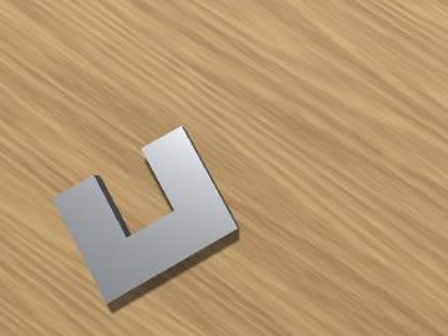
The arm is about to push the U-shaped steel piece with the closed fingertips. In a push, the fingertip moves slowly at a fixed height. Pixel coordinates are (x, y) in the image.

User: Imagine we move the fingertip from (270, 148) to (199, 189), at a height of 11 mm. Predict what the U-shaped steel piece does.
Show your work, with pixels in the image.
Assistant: In the image, it goes mostly left.
The center of mass is at (150, 218).
The push's line passes through the center of mass.
Pushing left, through the center of mass, slides it with almost no turn.
Answer: It slides along with almost no turn.
